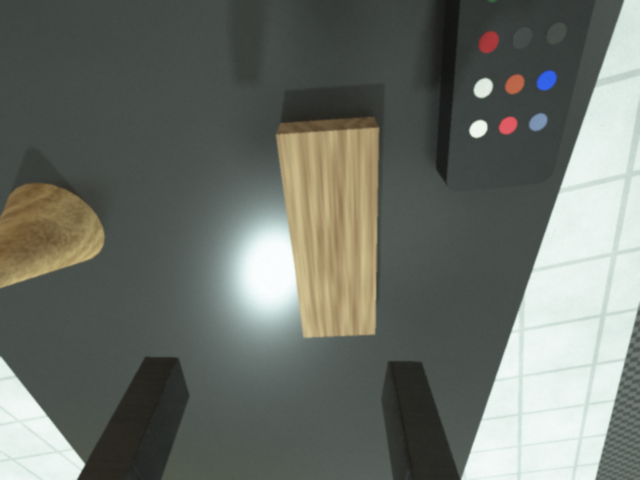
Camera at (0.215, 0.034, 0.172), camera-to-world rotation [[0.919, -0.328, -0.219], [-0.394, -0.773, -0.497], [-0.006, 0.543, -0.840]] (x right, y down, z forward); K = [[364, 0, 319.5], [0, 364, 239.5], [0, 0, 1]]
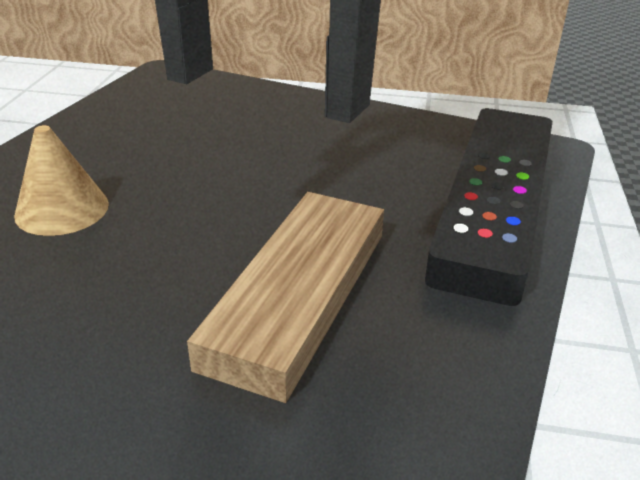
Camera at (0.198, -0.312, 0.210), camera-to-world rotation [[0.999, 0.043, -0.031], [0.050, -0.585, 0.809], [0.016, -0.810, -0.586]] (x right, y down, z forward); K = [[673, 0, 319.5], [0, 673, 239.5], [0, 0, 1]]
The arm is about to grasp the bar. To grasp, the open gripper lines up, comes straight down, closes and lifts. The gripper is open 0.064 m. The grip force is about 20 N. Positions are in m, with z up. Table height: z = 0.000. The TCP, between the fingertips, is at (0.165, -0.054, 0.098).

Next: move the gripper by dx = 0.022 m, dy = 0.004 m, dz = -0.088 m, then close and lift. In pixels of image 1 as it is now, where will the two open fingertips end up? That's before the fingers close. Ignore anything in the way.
(271, 212) and (397, 214)

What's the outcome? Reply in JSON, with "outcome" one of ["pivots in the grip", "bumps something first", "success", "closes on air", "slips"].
{"outcome": "success"}
